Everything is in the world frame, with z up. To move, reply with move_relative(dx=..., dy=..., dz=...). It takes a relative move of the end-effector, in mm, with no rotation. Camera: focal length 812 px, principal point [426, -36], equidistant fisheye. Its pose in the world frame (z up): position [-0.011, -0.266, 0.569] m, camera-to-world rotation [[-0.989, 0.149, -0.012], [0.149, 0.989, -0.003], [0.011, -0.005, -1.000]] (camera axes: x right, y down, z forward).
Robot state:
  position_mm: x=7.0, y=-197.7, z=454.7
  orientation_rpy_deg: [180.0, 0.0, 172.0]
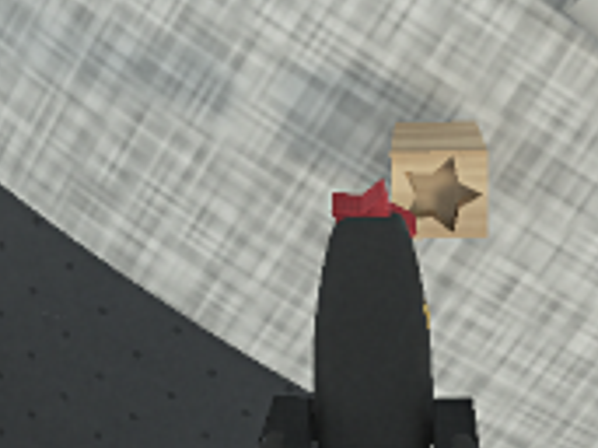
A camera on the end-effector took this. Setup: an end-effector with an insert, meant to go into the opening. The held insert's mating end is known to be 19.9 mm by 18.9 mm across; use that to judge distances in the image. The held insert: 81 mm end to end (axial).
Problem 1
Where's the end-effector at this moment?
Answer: x=7.0, y=-197.7, z=454.7
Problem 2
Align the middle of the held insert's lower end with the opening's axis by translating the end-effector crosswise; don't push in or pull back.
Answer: move_relative(dx=-16.5, dy=2.6, dz=0.0)
